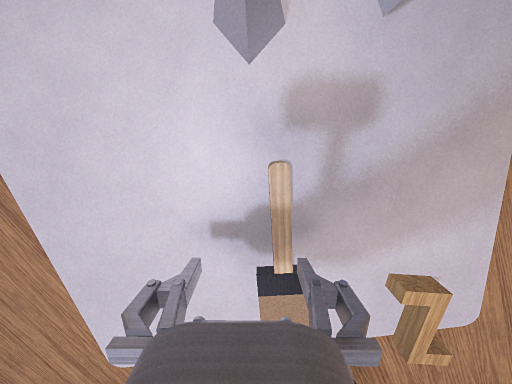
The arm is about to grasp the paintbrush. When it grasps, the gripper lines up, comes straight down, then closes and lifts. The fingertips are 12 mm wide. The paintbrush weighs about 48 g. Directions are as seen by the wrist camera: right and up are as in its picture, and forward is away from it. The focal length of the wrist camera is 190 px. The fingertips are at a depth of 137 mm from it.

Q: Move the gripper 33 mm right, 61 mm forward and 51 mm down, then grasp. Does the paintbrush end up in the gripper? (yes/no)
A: yes

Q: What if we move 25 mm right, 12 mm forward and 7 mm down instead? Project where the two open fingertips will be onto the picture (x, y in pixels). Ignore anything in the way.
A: (237, 267) and (326, 267)

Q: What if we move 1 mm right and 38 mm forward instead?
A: (214, 248) and (289, 249)

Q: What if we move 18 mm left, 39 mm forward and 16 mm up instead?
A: (194, 232) and (269, 232)
